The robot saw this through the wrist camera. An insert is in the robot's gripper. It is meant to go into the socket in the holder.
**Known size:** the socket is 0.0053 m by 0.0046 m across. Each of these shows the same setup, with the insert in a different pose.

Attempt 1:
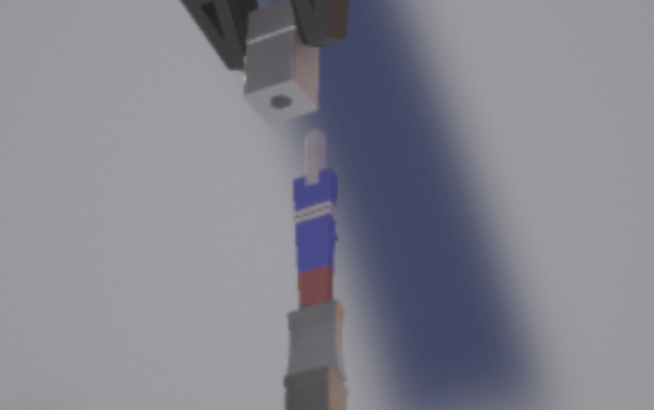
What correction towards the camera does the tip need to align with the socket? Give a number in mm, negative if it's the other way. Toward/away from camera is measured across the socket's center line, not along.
-3.7
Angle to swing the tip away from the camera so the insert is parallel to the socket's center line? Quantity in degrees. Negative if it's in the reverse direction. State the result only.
-15.8
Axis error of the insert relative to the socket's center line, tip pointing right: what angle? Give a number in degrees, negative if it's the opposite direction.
0.0

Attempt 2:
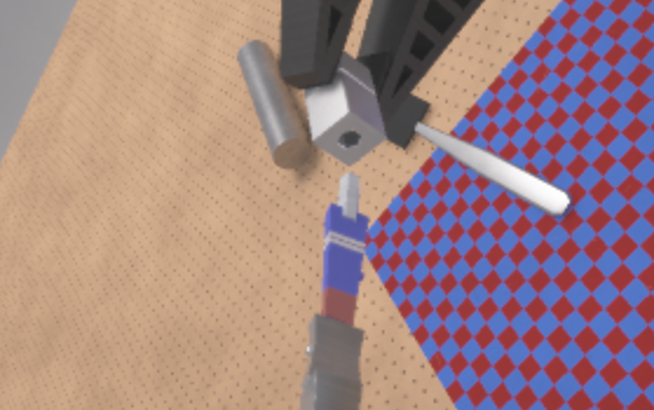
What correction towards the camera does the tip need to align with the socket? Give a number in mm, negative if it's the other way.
+1.3
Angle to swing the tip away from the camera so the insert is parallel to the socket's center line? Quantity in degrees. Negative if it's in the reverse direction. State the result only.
-14.9
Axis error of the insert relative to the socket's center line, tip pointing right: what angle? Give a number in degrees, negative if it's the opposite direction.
+9.0
